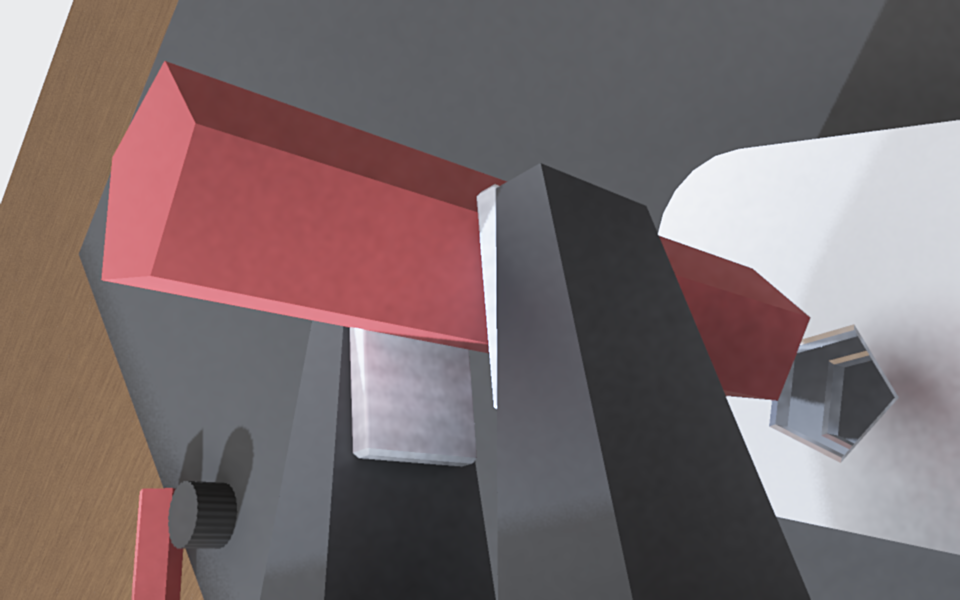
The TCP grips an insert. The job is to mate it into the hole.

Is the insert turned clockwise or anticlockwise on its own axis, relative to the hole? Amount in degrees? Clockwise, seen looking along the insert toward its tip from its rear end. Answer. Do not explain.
Anticlockwise, 18.6°
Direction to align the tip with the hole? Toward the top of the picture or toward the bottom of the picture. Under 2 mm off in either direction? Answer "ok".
Down
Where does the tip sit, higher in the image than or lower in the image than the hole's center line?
Higher
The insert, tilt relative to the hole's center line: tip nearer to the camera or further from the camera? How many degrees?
Nearer, 2.2°
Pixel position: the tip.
(745, 339)
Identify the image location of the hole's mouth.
(826, 391)
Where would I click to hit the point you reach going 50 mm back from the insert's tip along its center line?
(433, 256)
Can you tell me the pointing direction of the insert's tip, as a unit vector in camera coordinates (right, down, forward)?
[0.76, 0.18, 0.62]
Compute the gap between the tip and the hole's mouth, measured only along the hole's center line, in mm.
22.2 mm
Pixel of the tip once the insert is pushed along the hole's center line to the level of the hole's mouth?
(830, 362)
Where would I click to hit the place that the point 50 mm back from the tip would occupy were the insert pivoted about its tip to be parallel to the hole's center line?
(446, 254)
